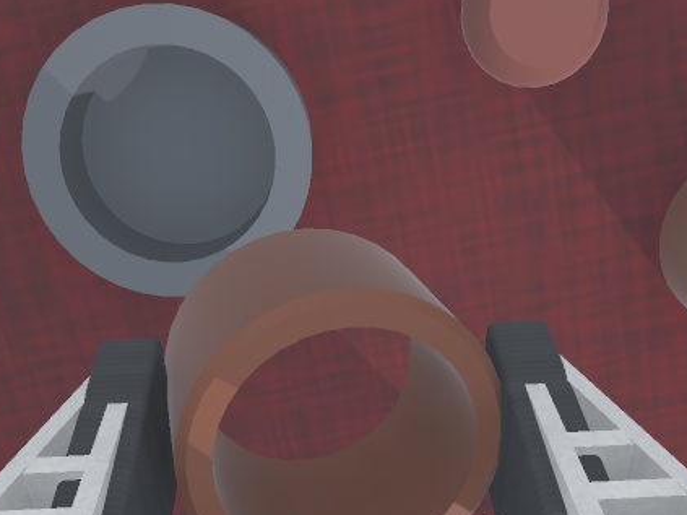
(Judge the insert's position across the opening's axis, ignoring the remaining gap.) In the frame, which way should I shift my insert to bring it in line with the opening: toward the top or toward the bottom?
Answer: top
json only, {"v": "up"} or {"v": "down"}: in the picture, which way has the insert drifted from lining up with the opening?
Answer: {"v": "down"}
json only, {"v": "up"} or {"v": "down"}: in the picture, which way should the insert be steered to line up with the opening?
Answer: {"v": "up"}
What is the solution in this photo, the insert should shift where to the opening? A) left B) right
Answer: A
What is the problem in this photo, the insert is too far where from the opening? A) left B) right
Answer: B
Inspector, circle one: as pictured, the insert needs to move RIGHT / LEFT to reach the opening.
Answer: Left
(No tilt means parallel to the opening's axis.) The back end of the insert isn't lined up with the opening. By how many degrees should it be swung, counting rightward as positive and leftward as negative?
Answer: -11.1°
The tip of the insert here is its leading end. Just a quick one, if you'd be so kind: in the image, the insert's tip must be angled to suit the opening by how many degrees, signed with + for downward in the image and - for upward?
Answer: +3.8°
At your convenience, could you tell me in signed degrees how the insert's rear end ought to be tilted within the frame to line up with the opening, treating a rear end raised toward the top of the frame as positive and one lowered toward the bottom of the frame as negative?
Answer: +3.8°
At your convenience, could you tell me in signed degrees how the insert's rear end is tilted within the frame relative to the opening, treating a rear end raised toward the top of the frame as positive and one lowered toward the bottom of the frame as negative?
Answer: -3.8°
